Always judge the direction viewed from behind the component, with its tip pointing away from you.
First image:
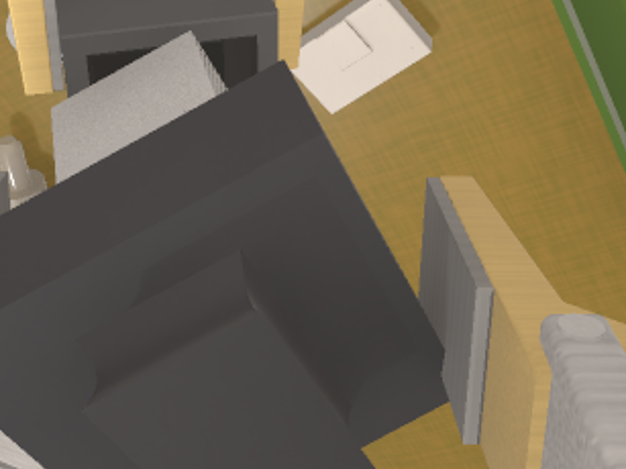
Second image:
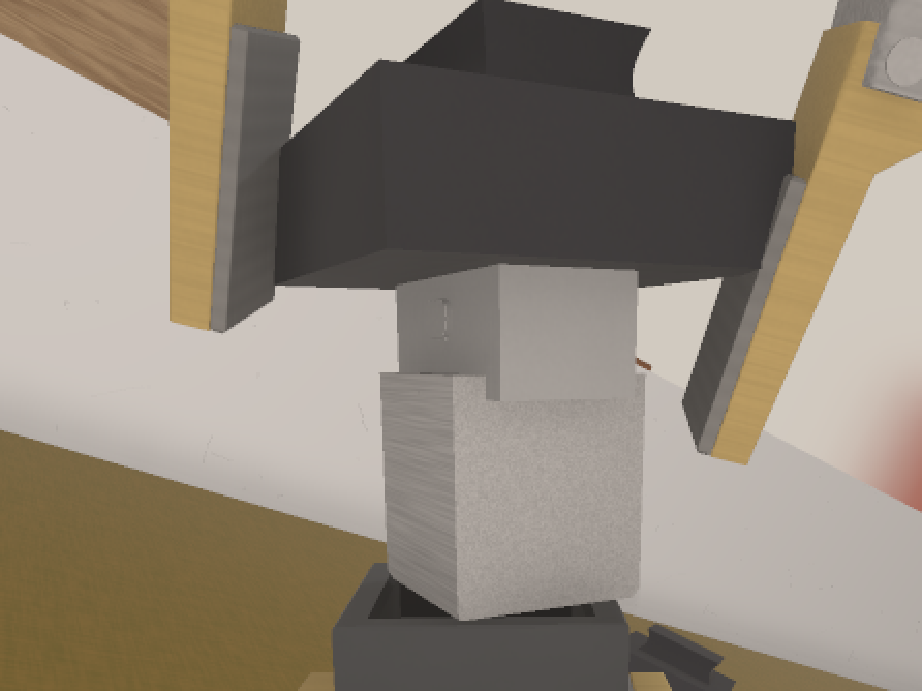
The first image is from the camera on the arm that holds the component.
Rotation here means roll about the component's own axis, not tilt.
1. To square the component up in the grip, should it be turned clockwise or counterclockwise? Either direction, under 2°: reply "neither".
Clockwise

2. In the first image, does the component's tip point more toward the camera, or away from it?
Away

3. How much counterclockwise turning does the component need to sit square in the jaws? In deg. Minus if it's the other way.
-27
